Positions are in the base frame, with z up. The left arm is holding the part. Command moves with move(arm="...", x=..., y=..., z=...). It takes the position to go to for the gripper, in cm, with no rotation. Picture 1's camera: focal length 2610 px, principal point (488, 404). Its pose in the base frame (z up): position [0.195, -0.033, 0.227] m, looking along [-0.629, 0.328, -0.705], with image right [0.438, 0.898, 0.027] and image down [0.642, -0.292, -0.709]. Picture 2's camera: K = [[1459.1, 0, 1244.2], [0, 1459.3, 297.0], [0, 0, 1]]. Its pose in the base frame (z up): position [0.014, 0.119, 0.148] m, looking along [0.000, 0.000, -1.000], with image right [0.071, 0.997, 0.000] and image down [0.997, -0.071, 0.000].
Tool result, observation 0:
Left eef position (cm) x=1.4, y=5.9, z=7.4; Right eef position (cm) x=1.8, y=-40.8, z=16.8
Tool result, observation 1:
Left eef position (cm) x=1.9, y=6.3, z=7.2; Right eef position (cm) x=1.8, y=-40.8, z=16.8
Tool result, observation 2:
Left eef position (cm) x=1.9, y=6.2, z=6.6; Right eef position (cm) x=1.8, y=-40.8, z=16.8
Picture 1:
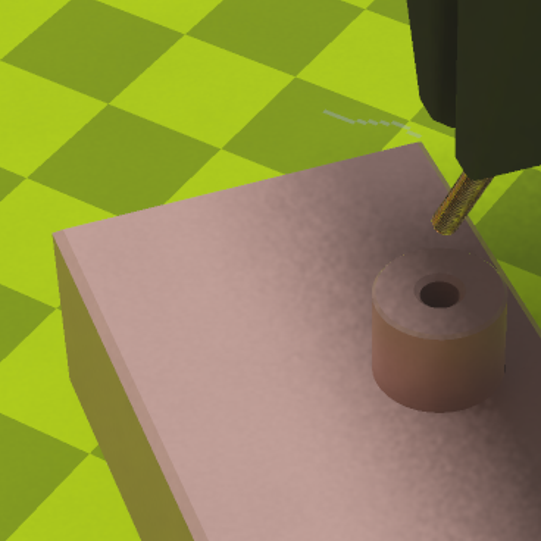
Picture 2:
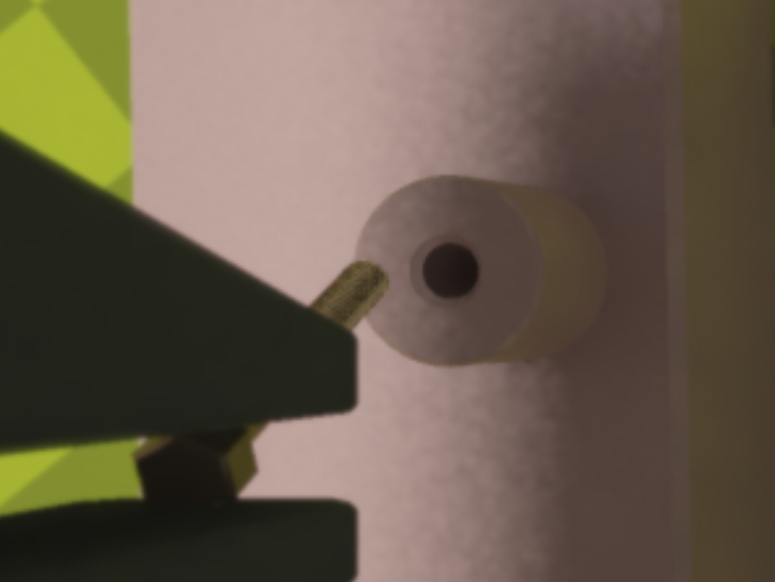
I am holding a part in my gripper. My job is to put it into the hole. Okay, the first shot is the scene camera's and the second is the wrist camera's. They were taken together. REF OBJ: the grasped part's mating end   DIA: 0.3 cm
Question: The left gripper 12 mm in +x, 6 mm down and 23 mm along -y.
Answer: move(arm="left", x=3.1, y=3.9, z=6.0)
